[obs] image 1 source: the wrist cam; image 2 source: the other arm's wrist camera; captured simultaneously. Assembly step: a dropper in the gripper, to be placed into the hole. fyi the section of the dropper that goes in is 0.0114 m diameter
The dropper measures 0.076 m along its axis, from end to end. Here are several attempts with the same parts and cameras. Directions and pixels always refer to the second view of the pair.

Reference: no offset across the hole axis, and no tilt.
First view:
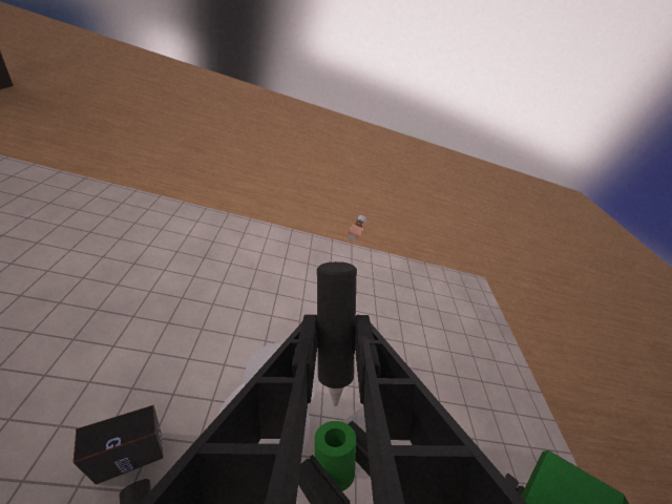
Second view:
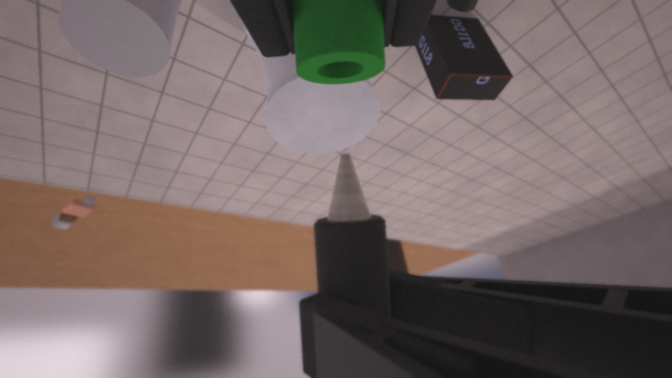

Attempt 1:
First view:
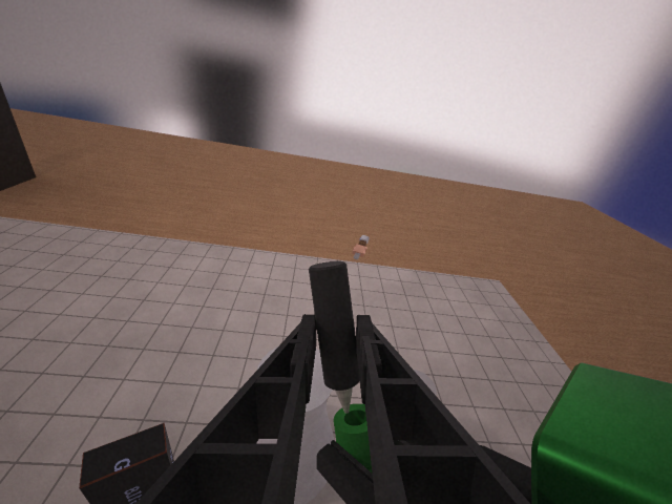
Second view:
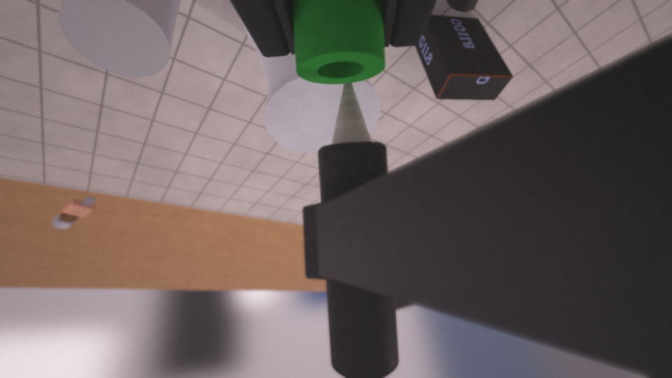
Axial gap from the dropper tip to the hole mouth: 2.2 mm

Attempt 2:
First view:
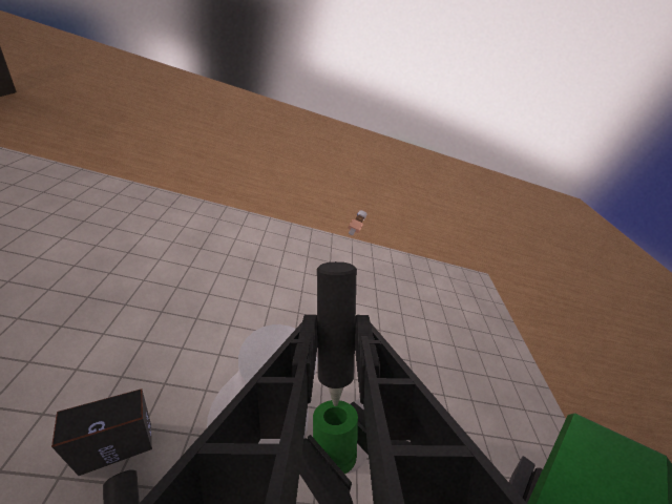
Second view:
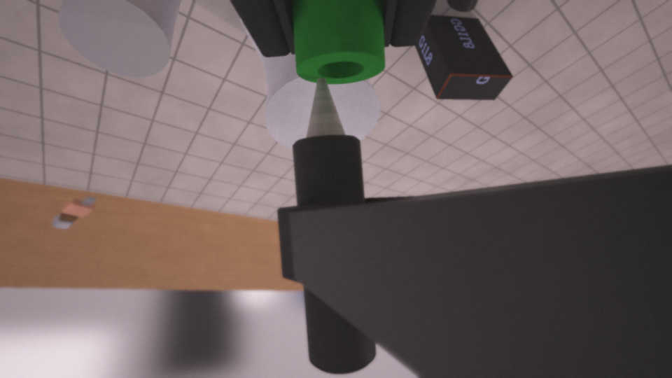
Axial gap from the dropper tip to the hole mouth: 0.2 mm

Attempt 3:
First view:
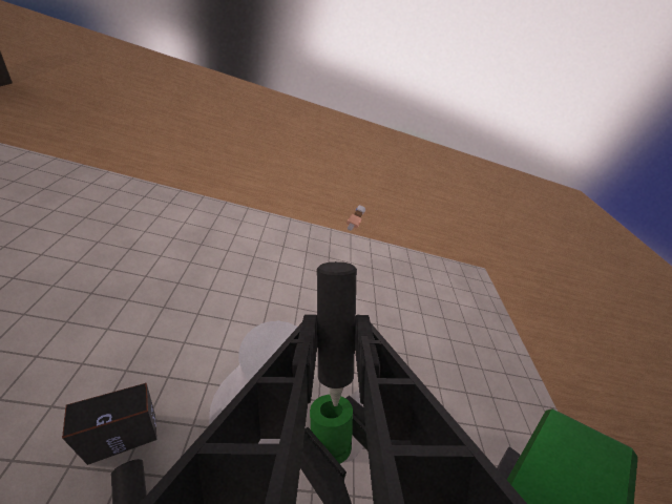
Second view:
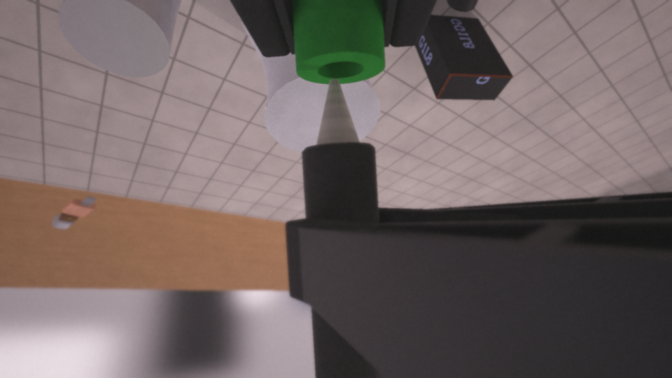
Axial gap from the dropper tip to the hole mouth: 2.8 mm

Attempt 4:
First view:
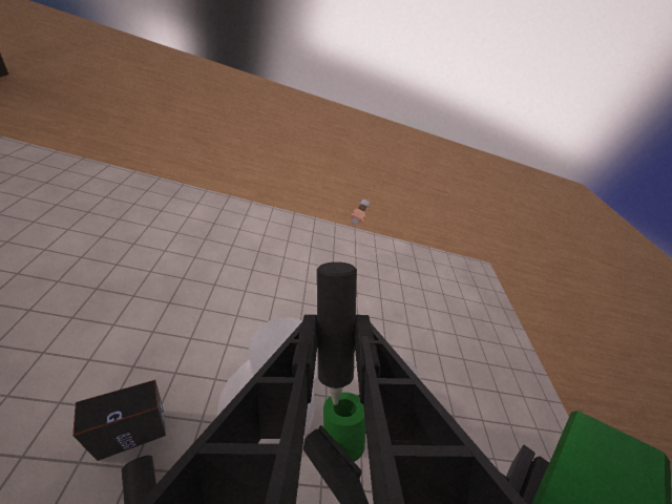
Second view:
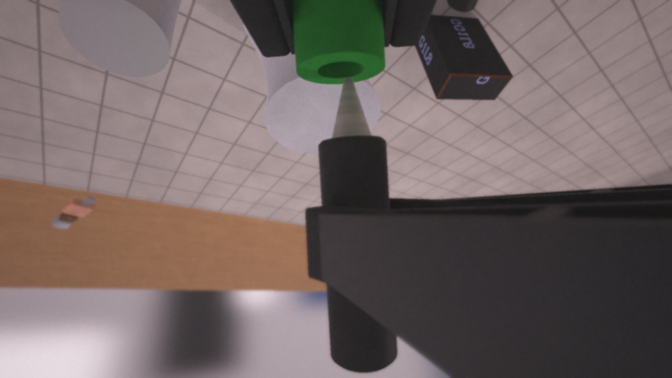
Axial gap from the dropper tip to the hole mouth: 0.6 mm
